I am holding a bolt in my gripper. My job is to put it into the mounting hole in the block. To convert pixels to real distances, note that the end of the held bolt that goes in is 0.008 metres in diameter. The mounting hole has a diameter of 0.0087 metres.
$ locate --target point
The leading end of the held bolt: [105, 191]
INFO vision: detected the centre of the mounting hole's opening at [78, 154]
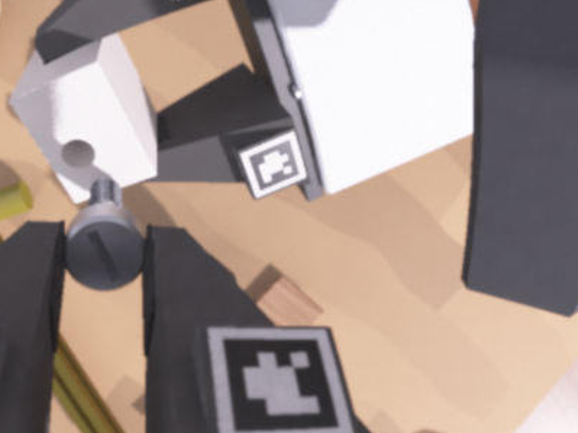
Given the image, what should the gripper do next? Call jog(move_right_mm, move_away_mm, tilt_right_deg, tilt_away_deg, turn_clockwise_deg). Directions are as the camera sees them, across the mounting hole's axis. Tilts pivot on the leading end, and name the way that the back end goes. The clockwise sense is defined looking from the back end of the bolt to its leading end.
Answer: jog(-8.3, -8.0, -1, 21, 0)
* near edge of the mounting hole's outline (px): [80, 139]
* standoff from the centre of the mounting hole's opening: 2.7 mm
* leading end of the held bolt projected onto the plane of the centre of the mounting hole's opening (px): [106, 185]
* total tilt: 20.5°
